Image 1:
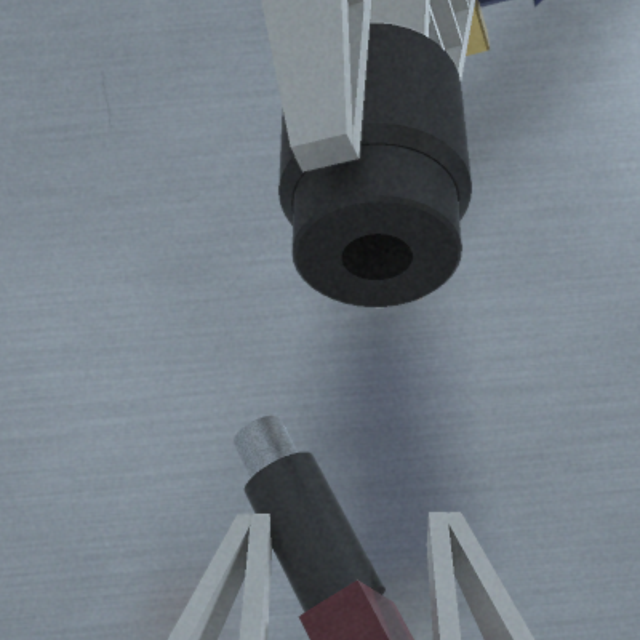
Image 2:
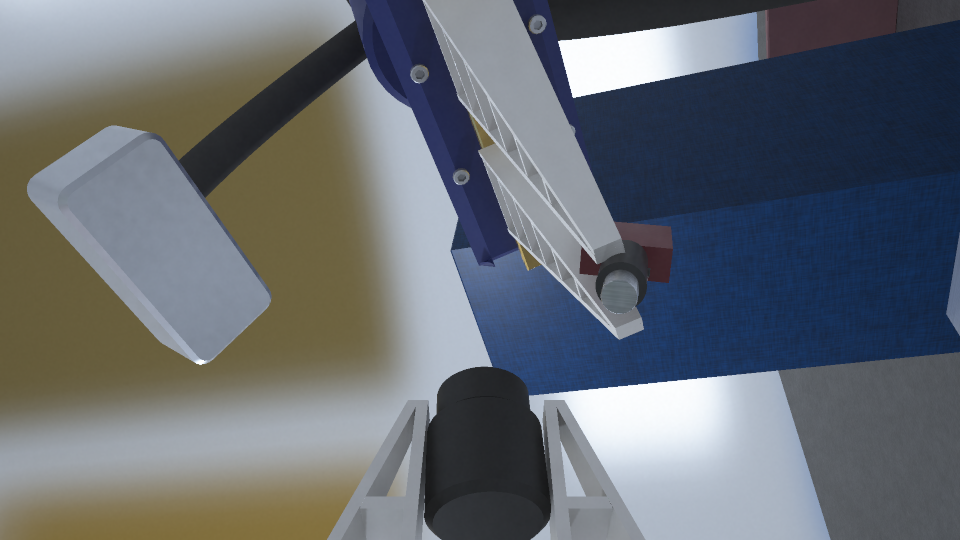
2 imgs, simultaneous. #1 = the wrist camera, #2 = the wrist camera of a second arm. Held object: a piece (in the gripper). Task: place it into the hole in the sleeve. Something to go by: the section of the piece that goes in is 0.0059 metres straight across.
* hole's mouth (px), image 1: [377, 257]
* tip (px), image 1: [256, 430]
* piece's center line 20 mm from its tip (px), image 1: [339, 589]
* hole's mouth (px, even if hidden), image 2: [482, 396]
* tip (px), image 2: [619, 297]
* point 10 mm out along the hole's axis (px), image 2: [480, 354]
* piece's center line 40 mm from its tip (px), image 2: [628, 240]
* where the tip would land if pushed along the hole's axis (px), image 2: [621, 305]
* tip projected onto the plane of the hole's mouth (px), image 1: [257, 415]

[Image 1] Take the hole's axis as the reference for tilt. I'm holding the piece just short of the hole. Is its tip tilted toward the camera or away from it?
Toward the camera.

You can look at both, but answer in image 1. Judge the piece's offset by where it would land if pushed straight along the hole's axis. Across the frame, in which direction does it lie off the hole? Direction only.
left

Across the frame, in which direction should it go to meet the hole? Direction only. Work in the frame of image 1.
right

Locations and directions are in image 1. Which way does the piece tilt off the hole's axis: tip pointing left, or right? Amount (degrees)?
left, 28°

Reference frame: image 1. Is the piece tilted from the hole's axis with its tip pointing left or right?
left

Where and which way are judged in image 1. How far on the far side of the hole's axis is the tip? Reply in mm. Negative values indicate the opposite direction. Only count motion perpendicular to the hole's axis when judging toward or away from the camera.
27.5

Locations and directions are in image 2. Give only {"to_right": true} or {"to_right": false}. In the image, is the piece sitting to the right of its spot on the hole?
{"to_right": true}

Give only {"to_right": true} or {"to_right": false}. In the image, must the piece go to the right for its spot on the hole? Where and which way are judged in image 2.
{"to_right": false}
